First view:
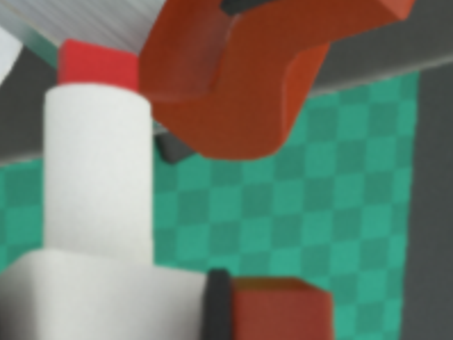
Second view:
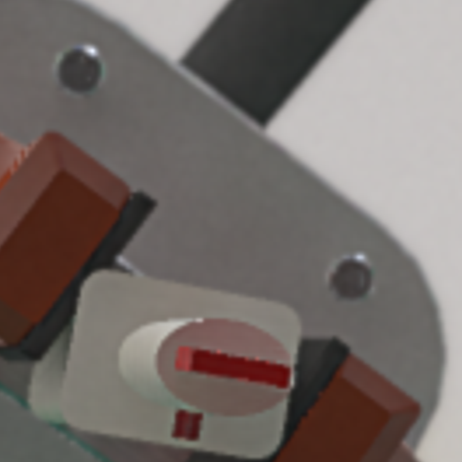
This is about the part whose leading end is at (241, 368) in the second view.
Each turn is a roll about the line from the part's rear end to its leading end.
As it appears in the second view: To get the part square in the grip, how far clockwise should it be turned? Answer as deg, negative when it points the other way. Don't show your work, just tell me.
+25.8
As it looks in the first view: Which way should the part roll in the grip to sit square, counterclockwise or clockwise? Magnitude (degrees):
25.8° counterclockwise
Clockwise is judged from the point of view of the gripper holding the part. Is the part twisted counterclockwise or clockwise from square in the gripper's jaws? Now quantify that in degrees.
25.8° clockwise
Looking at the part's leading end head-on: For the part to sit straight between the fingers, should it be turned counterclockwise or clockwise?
clockwise
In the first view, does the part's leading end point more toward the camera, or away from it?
away
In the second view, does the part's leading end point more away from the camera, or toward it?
toward
